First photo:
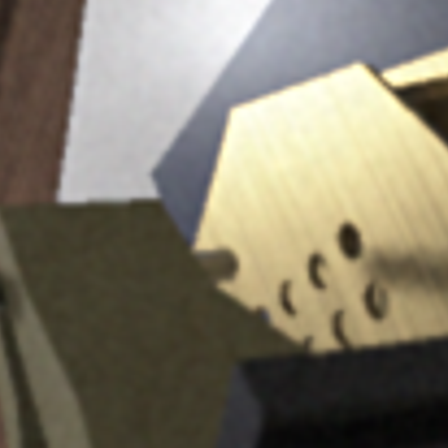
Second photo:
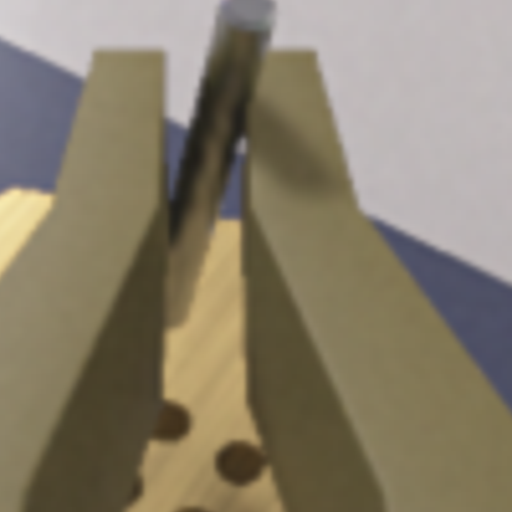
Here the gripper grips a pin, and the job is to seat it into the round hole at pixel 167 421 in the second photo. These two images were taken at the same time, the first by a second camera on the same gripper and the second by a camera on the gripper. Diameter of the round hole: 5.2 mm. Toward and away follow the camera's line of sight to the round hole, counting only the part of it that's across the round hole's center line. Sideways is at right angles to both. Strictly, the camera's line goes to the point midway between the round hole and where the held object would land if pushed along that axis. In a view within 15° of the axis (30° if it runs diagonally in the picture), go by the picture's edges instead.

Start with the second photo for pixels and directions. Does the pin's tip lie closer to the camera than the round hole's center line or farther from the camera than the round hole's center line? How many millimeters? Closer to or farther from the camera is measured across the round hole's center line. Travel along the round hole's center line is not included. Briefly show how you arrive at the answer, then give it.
The second photo: tip at (165, 313), round hole at (167, 421)
The first photo: tip at (231, 264), round hole at (318, 271)
Let g be the gap along the axis, d the offset away from the second photo's camera, and s the offset to the right in the second photo
s ≈ 0.1 mm
In the second photo it looks 10.6 mm out along the axis: 0.52 g + 0.85 d = 10.6
In the first photo it looks 11.1 mm out along the axis: 0.82 g + 0.45 d - 0.35 s = 11.1
Solving: g = 10.1 mm, d = 6.3 mm
Answer: Farther, 6.3 mm
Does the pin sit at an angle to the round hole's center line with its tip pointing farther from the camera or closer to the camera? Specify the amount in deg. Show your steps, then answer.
Tip at (165, 313)
30 mm back along its center line: (215, 129)
If it were straight, that would be at (160, 110)
The difference has a component of 17.4 px closer to the camera
At about 8.75 px/mm, that's 17.4 / 8.75 = 2.0 mm
Its tail end leans asin(2.0 / 30) = 4° that way, so its tip points farther from the camera
Answer: Farther, 4°
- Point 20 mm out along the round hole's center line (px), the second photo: (163, 307)
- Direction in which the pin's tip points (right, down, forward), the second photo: [-0.16, 0.60, 0.78]
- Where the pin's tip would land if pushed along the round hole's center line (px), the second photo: (167, 370)
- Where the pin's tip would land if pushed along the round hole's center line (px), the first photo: (293, 249)
